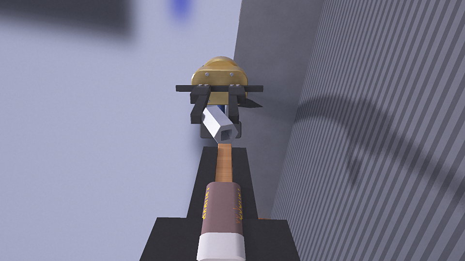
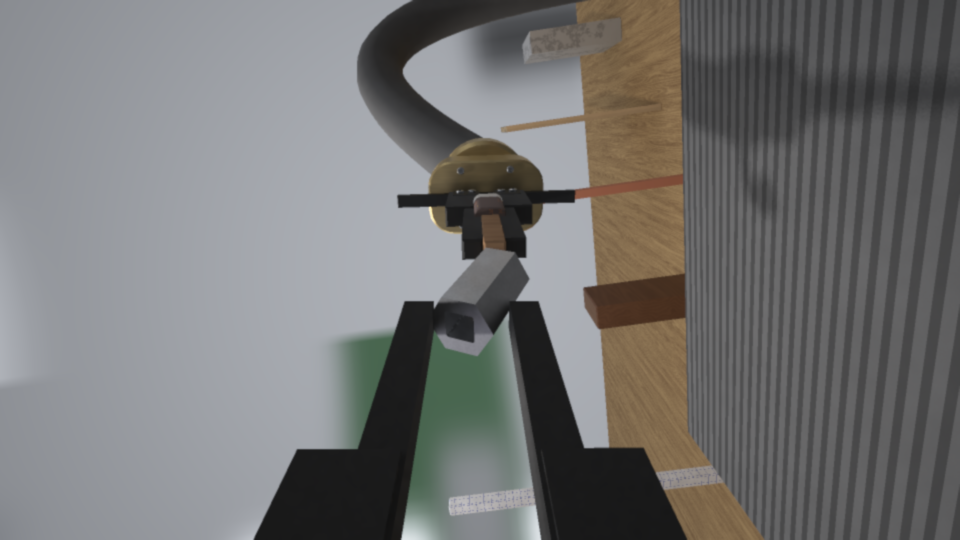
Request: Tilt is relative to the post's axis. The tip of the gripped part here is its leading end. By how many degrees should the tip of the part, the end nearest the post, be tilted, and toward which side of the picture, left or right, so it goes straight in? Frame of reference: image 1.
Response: 24° to the left
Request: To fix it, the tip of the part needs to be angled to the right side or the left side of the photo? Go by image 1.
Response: It needs to be angled to the left side.
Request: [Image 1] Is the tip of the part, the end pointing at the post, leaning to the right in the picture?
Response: Yes
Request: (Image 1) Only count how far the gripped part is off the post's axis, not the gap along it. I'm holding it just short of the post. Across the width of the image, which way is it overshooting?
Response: To the right.
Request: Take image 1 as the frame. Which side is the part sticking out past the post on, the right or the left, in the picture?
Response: right
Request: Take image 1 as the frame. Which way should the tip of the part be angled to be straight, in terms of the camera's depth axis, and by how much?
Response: Toward the camera, 11°
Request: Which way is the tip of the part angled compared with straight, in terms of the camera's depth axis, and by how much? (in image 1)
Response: Away from the camera, 11°
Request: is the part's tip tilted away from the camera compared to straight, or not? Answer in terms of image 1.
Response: yes
